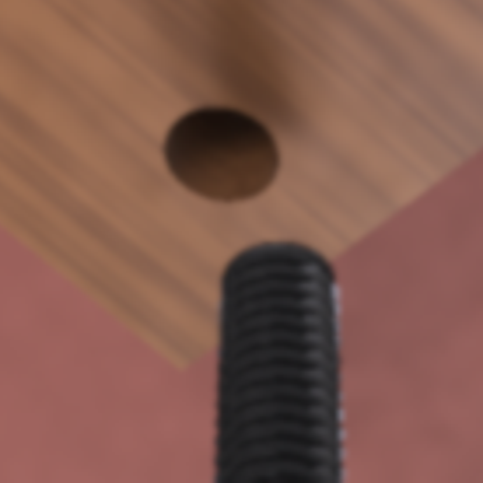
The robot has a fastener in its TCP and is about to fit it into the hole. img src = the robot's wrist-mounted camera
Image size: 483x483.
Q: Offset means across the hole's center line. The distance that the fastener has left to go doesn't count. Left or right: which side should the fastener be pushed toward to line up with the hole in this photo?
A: left
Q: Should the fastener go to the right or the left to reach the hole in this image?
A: The left
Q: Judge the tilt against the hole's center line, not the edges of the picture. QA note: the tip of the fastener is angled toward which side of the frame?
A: Left
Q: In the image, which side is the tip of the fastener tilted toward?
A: Left
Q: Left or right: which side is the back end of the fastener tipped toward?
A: Right
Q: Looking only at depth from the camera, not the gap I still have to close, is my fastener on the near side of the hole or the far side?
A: It's on the far side.
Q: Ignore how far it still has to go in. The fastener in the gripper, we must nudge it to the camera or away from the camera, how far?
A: To the camera, 3 mm.
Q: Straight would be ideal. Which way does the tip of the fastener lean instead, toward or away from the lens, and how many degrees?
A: Toward the lens, 5°
